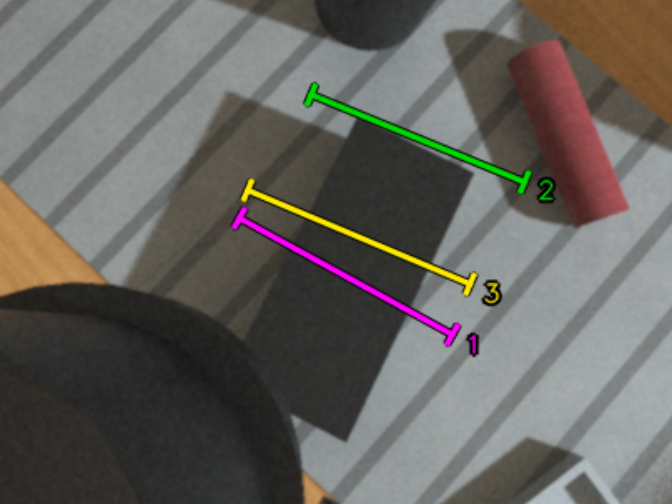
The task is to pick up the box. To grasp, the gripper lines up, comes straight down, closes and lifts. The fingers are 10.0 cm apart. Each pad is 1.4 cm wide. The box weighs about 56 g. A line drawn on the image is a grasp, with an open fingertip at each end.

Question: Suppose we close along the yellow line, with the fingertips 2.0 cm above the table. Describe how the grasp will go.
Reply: It's held firmly, and lifts cleanly.
